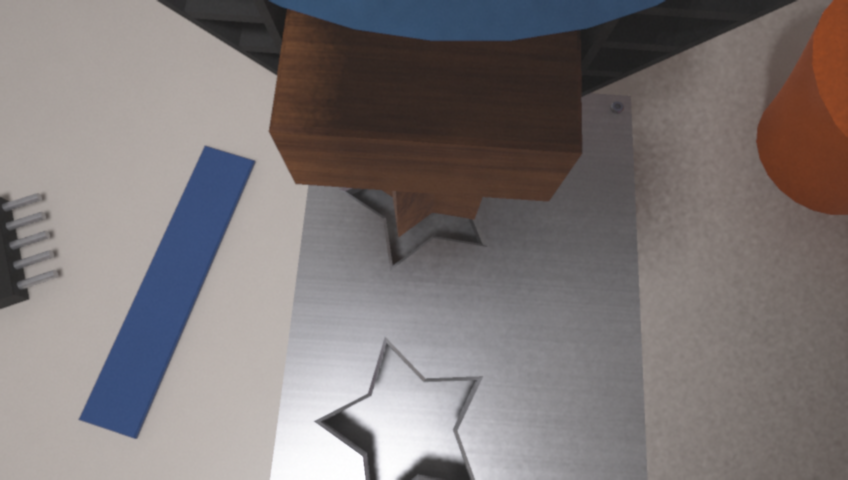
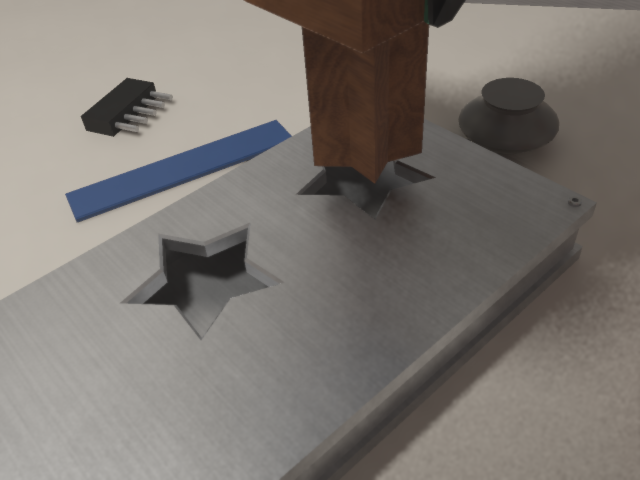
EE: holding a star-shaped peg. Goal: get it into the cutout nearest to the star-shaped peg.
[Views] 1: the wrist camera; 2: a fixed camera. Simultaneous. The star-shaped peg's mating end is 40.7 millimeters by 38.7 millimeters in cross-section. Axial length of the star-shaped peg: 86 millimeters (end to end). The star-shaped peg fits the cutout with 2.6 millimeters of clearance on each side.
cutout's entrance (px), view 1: (422, 195)
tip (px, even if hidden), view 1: (423, 181)
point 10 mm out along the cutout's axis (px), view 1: (422, 184)
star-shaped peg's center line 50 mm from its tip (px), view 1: (428, 104)
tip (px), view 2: (365, 151)
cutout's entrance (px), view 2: (362, 172)
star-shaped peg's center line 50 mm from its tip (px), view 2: (363, 25)
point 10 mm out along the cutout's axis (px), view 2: (361, 151)
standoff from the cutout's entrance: 8.8 mm
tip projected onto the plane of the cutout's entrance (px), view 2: (365, 170)
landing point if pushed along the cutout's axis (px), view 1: (422, 190)
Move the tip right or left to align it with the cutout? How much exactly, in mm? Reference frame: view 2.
left, 1.3 mm
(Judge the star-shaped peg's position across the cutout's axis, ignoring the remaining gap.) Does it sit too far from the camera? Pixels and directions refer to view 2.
Yes.
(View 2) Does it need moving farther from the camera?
No.
